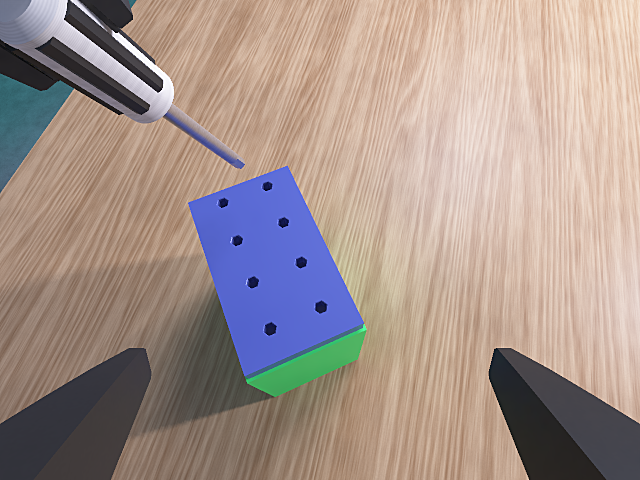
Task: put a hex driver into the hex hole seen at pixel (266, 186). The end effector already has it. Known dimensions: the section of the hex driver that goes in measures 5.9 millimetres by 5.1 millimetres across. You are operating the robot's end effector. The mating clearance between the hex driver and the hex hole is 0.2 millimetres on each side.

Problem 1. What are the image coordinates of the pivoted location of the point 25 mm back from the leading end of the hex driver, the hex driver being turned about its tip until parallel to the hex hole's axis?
[227, 129]
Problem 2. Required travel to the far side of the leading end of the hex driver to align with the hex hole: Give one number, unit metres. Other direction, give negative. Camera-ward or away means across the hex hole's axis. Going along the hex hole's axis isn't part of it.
+0.0004
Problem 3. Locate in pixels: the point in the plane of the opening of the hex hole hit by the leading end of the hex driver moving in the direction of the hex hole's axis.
[250, 191]
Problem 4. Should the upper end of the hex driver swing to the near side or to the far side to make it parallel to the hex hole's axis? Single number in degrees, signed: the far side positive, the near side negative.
+15
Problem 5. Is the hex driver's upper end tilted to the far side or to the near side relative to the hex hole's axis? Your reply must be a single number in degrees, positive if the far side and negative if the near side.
-15
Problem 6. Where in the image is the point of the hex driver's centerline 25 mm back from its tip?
[217, 146]
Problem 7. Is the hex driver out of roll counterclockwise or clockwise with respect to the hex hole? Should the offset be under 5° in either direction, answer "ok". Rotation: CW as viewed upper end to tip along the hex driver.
Counterclockwise
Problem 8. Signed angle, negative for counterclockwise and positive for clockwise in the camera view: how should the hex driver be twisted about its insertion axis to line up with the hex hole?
22°
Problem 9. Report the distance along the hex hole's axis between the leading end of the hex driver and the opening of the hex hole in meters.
0.0258 m
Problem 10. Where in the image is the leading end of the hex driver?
[240, 163]
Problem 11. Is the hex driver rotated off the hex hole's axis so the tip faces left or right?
Right
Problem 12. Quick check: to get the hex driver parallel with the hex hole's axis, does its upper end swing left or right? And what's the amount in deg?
15° right
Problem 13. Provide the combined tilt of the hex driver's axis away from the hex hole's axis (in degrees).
22
